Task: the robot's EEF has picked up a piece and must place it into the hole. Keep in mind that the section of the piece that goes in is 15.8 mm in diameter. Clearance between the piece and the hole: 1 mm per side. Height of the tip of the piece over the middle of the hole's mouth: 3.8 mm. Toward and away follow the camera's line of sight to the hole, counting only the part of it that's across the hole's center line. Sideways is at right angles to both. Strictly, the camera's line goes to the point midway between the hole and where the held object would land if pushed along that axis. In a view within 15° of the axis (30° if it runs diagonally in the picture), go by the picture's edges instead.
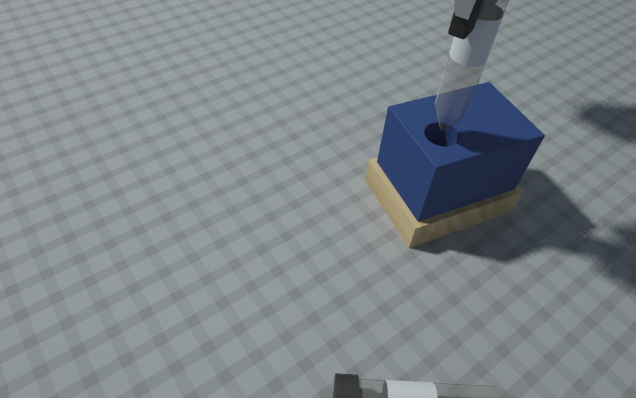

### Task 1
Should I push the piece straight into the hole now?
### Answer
Yes. It's lined up and straight, so slide it straight in.
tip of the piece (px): [443, 129]
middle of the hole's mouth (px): [441, 134]
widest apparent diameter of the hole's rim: 36 px
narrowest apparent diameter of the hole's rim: 23 px
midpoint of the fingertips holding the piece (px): [474, 16]
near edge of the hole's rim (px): [438, 145]
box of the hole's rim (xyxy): [424, 122, 459, 146]
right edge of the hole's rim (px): [459, 139]
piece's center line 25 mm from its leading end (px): [457, 87]
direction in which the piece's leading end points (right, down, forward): [-0.05, 0.64, 0.76]
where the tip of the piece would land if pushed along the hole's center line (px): [442, 134]
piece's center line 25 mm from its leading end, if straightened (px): [457, 87]
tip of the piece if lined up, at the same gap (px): [443, 128]
